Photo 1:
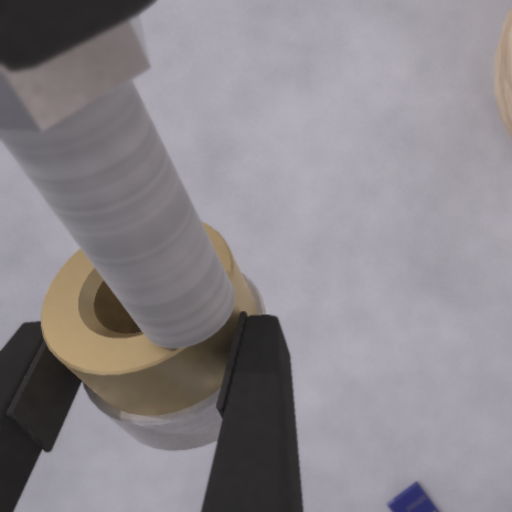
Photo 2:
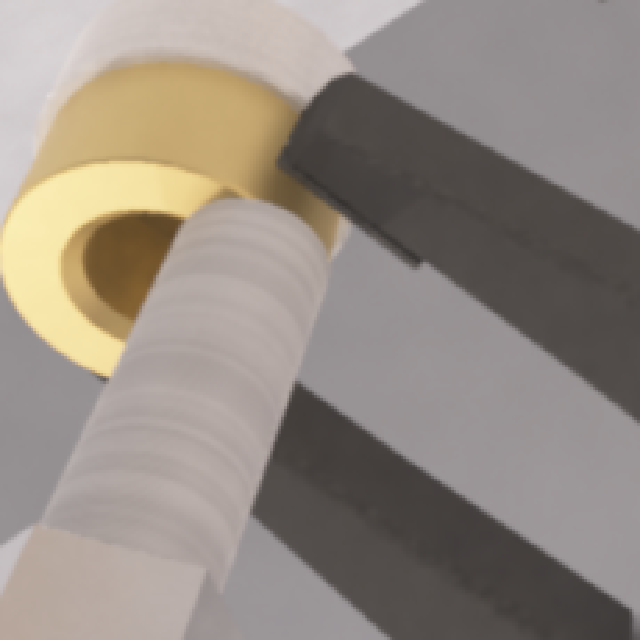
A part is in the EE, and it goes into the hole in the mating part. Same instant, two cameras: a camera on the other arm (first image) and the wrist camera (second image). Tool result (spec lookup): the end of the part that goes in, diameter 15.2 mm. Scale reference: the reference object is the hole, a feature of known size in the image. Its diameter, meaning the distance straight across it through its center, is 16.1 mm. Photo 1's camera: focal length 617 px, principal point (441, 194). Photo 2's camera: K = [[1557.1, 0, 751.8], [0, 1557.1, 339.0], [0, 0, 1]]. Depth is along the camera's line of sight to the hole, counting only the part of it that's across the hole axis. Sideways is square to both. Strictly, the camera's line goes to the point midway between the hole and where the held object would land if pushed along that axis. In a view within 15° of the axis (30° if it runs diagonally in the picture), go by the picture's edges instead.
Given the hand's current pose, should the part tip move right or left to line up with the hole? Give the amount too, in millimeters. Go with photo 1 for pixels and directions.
left, 4.3 mm

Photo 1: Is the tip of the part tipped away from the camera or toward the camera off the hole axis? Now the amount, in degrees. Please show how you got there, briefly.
If it were straight, the part would be seen about 37° from end-on
It's seen about 40° from end-on
Its back end leans 40 - 37 = 3° away from the camera, so its tip points toward the camera
Final answer: toward, 3°

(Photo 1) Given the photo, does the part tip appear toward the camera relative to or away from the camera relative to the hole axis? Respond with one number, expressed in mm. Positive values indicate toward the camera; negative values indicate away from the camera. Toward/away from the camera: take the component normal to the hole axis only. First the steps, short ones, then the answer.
Photo 1: tip at (188, 307), hole at (139, 285)
Photo 2: tip at (253, 259), hole at (160, 284)
Let g be the gap along the axis, d the offset away from photo 1's camera, and s the offset to the right in photo 1
s ≈ 4.3 mm
In photo 1 it looks -7.3 mm out along the axis: 0.65 g + 0.76 d - 0.02 s = -7.3
In photo 2 it looks 7.6 mm across the axis (right is positive): -0.92 d - 0.38 s = 7.6
Solving: g = 0.6 mm, d = -10.0 mm
Final answer: 10.0

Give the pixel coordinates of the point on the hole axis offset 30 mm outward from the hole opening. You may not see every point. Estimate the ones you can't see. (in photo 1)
(50, 166)

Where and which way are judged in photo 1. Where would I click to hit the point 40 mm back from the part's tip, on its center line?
(75, 118)

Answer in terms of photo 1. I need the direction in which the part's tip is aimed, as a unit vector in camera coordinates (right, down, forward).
[0.04, 0.69, 0.72]

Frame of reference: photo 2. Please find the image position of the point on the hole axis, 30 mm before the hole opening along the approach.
(81, 503)

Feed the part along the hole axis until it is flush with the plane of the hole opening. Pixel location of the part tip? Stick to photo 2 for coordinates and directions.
(254, 256)

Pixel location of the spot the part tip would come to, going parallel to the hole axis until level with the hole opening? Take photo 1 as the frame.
(189, 308)
